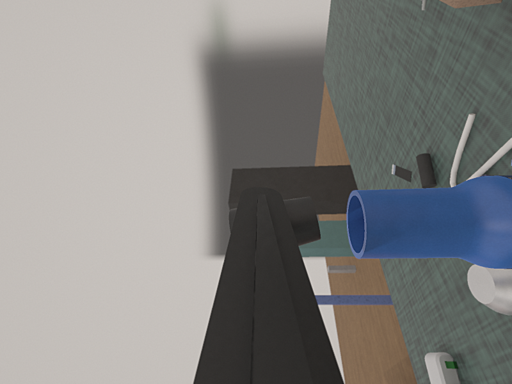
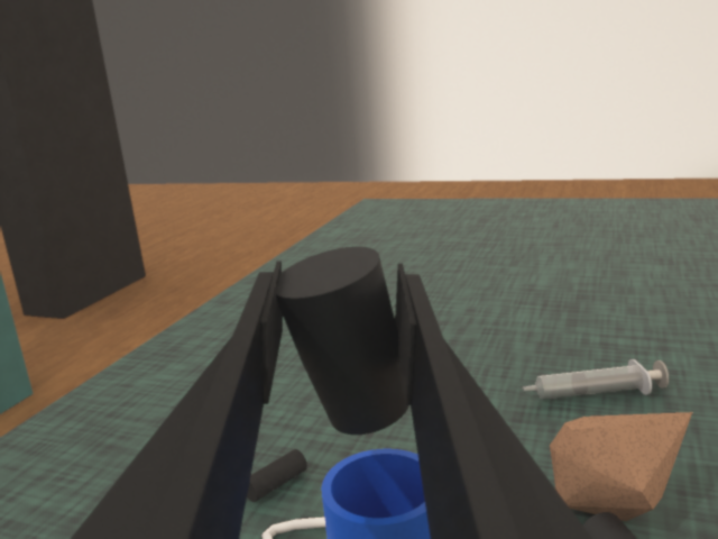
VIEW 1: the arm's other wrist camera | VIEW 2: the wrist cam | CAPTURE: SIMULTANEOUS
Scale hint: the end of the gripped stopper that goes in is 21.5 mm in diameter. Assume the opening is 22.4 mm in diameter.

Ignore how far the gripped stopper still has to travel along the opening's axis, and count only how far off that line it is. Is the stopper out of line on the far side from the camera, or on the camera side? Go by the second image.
On the far side from the camera, 7 mm.
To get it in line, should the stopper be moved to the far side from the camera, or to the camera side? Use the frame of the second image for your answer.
To the camera side, 7 mm.
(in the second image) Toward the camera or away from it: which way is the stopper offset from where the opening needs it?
Away
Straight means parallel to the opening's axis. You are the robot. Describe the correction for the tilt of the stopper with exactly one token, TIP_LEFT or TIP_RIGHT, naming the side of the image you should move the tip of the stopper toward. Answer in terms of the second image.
TIP_LEFT
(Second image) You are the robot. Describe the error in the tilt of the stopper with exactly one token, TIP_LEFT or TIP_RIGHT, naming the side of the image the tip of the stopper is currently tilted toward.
TIP_RIGHT
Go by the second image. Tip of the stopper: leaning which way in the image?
Right
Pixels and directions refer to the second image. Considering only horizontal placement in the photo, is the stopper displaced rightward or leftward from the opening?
It's displaced leftward.
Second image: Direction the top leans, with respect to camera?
Toward the camera.
